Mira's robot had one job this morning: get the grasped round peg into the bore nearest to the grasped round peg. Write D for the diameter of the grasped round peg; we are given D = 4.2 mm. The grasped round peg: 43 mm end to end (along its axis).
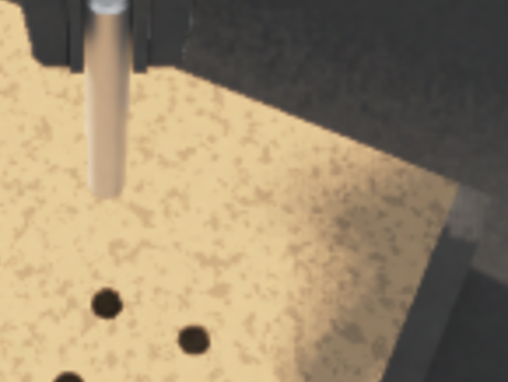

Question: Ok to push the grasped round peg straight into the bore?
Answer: Yes. It's lined up and straight, so push it straight in.
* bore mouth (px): (107, 303)
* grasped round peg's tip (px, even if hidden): (106, 182)
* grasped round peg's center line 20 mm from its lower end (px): (107, 104)
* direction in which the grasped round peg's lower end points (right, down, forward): [-0.02, 0.24, 0.97]
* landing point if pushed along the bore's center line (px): (107, 303)
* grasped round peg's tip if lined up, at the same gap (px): (106, 183)
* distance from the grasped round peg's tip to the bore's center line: 0.1 mm
